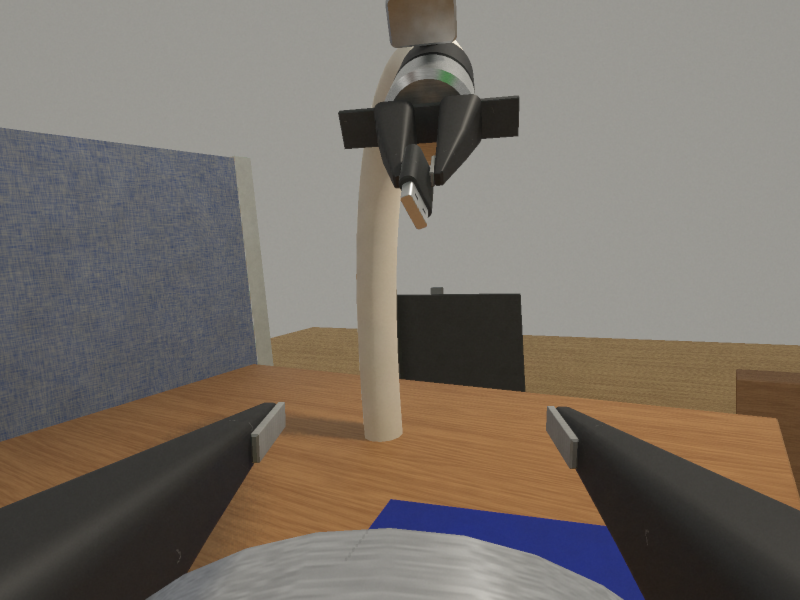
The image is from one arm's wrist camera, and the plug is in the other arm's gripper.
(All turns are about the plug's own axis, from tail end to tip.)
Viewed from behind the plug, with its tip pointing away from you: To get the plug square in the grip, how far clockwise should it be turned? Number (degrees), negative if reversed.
-19
